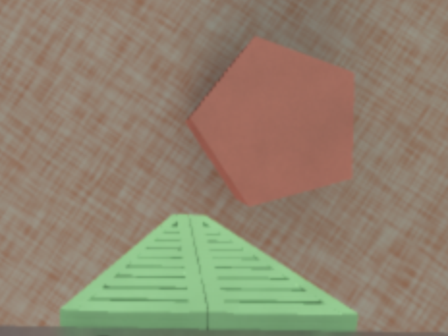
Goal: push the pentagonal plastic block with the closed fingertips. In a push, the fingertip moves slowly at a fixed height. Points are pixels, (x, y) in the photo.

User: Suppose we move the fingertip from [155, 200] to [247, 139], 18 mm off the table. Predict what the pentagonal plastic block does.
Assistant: It slides along with almost no turn.
